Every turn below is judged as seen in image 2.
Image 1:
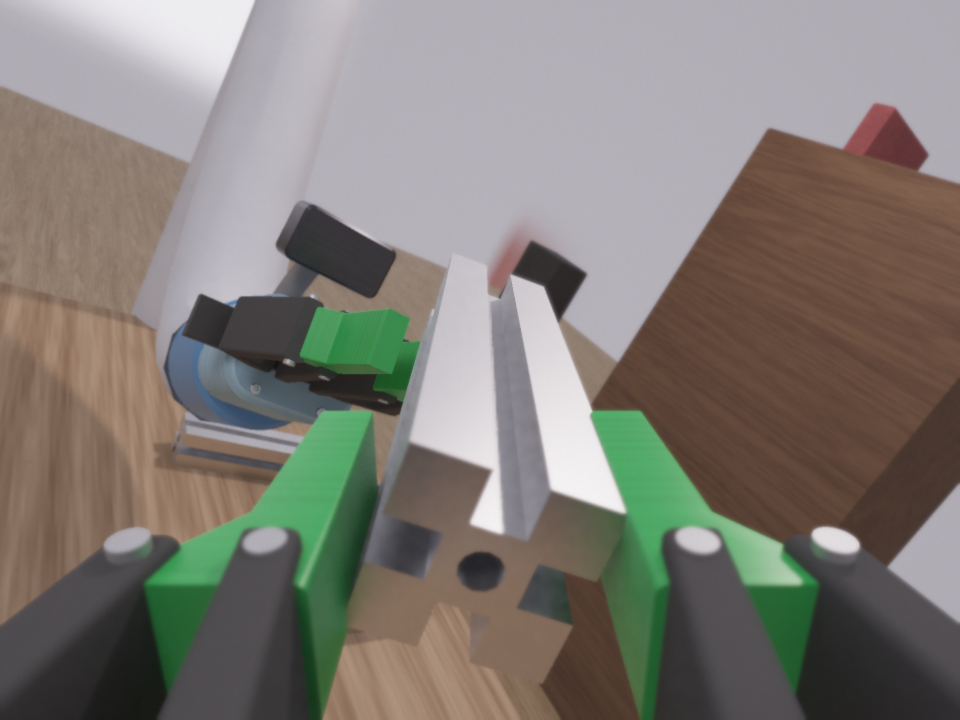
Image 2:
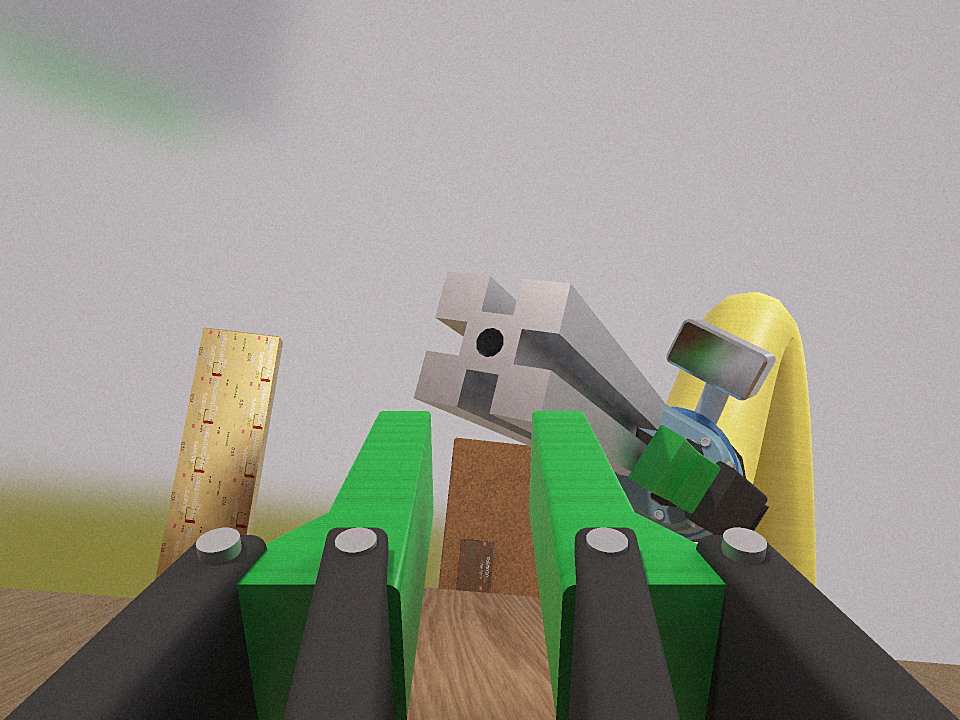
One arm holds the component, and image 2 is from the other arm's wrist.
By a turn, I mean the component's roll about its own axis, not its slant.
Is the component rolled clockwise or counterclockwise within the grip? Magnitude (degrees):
21° counterclockwise
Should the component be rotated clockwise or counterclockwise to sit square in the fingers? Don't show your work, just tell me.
Clockwise
